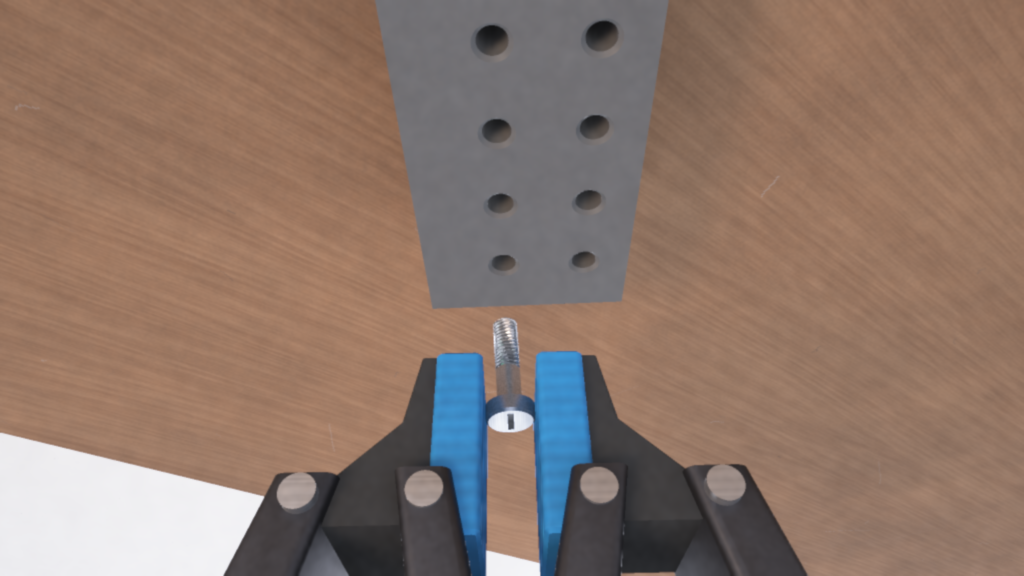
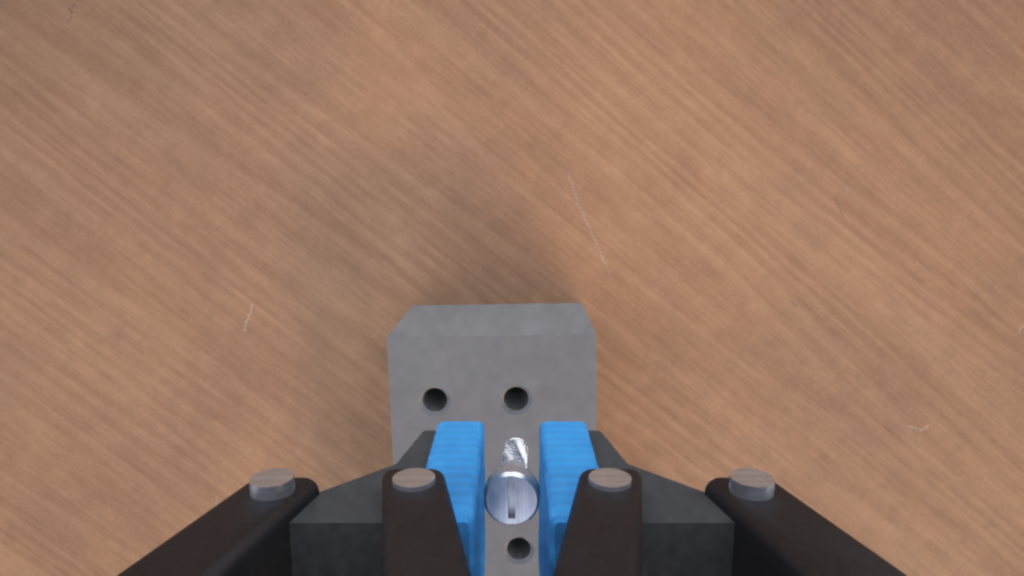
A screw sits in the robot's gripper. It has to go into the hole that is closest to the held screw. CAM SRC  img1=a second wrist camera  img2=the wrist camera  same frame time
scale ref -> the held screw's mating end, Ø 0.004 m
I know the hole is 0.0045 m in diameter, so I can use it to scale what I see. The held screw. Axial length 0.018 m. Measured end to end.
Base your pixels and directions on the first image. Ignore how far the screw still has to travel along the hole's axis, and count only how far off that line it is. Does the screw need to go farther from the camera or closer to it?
Farther from the camera, by 2.8 mm.
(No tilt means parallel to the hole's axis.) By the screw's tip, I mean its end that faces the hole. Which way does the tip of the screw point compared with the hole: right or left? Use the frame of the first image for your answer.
Left
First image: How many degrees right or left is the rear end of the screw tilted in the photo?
1.5° right.
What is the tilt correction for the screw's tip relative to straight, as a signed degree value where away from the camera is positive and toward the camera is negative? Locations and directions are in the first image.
+1.6°
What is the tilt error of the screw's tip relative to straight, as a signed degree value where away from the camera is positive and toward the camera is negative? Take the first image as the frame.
-1.6°
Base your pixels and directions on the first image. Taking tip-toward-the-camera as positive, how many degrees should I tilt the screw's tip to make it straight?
-1.6 degrees
